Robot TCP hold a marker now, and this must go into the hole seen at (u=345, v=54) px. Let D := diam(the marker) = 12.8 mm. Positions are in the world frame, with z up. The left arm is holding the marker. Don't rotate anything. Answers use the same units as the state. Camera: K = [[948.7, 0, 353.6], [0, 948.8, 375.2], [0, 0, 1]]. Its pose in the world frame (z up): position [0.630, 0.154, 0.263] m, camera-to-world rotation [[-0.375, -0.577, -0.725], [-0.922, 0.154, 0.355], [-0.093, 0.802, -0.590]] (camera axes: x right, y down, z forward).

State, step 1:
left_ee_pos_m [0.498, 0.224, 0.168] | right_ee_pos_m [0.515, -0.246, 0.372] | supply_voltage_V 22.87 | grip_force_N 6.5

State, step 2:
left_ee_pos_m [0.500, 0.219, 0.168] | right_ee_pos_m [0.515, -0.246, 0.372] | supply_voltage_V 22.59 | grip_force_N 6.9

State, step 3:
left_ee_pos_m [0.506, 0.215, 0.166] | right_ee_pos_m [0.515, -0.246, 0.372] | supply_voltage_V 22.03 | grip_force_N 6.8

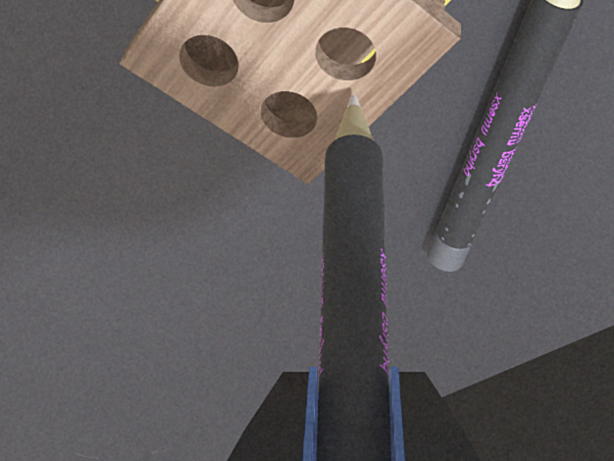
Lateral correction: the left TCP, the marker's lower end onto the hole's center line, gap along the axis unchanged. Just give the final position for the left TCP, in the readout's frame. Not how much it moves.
[0.514, 0.214, 0.166]
